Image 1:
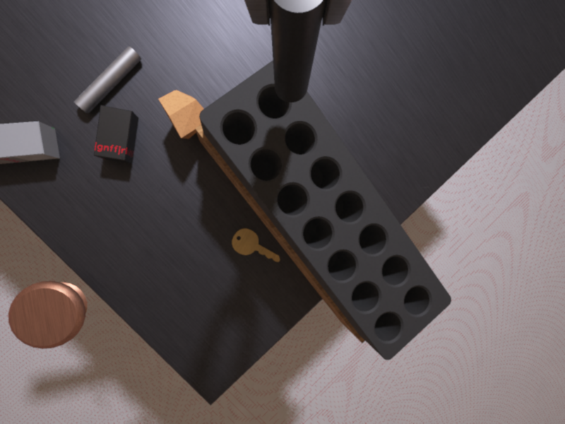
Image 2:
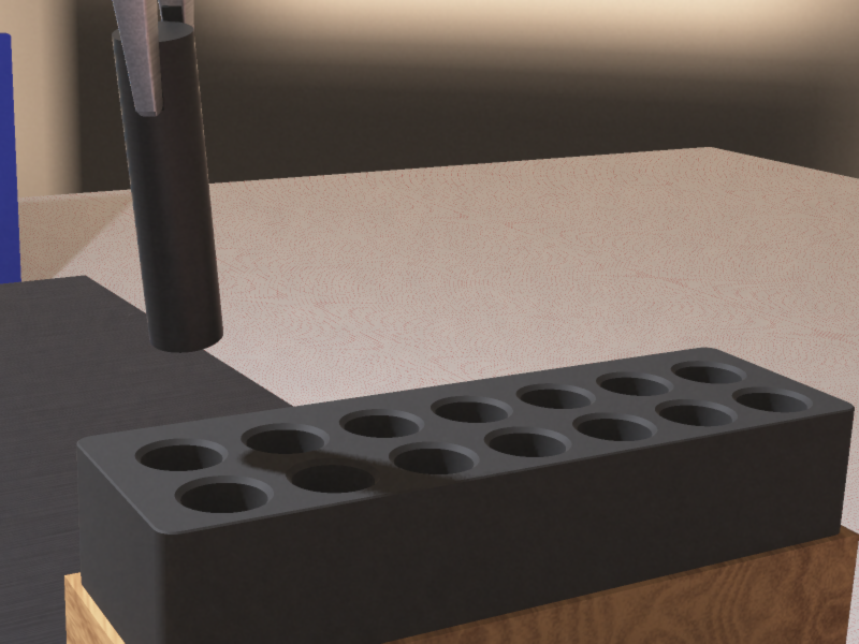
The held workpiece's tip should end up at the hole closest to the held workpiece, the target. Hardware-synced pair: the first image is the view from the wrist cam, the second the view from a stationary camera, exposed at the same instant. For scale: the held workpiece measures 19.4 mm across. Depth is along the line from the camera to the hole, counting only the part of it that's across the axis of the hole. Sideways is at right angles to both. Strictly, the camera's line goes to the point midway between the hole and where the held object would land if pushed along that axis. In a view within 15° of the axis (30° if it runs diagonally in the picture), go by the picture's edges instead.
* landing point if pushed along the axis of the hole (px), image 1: (281, 102)
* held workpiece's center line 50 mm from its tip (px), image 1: (294, 37)
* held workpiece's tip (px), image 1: (291, 85)
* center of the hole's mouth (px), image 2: (181, 454)
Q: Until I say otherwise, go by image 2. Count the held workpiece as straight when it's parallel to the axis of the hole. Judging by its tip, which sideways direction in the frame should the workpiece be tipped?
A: Left
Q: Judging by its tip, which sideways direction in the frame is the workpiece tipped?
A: Right
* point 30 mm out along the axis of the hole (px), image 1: (282, 85)
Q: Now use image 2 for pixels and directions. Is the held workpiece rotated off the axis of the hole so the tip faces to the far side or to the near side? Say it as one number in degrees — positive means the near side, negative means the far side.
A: -10
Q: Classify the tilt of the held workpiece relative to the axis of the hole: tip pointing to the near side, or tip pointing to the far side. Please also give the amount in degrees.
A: far side, 10°
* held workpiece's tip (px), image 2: (186, 335)
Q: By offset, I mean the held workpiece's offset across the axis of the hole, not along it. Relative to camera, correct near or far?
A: Near
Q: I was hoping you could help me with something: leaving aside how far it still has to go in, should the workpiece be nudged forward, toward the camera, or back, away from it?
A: forward
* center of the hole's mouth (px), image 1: (274, 102)
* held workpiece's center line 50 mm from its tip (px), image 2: (166, 156)
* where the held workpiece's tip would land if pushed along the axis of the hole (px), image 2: (187, 448)
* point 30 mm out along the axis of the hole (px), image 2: (180, 346)
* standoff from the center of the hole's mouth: 31.6 mm
